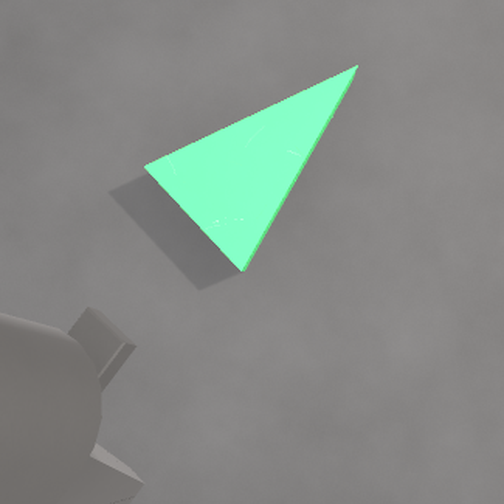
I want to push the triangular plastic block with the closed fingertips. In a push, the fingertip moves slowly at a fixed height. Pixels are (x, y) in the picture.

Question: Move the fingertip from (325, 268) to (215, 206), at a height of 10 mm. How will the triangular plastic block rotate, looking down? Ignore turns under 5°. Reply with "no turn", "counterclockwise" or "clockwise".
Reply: clockwise

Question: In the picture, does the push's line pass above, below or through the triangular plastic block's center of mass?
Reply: Below it

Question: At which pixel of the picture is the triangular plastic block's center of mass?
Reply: (249, 171)
